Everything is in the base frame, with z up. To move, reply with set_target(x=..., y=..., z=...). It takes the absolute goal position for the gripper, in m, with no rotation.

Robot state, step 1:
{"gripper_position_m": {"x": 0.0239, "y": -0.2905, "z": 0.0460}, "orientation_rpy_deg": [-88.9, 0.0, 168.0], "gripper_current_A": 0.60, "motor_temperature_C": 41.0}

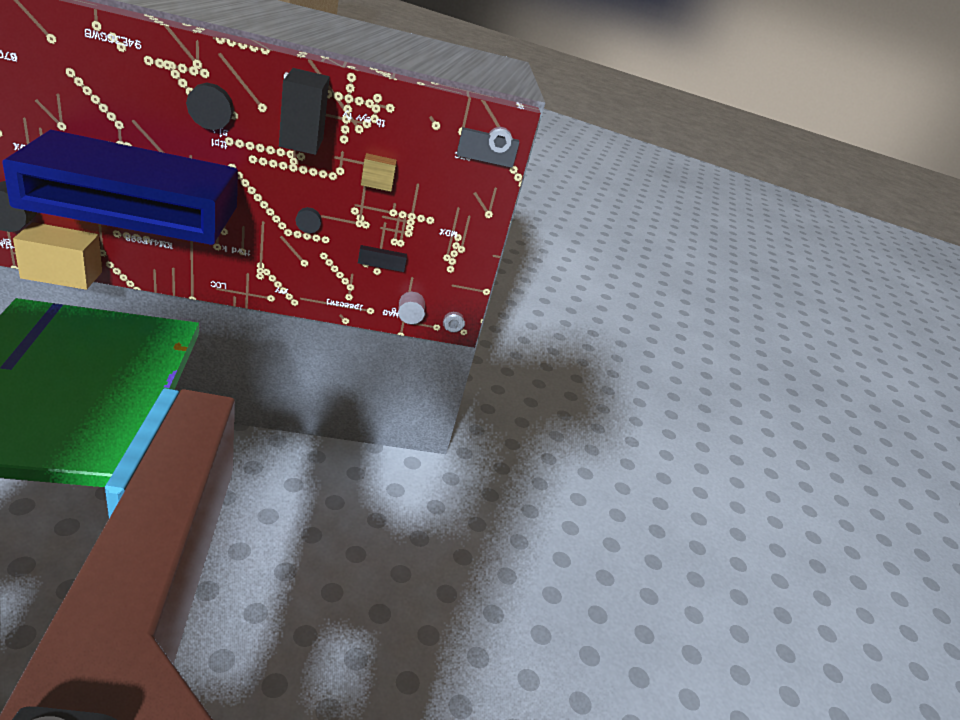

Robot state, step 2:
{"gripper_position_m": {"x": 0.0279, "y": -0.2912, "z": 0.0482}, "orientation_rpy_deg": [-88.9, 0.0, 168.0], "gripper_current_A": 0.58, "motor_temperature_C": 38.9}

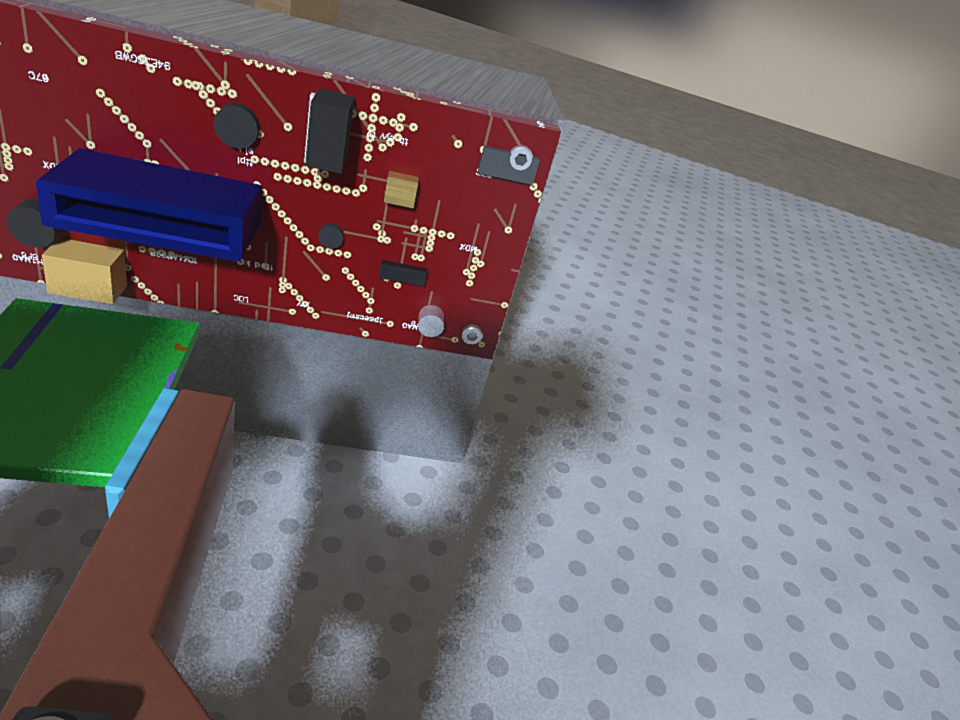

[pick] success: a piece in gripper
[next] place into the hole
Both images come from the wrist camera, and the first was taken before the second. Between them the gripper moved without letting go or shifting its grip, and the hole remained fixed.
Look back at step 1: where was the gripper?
{"x": 0.0239, "y": -0.2905, "z": 0.0460}
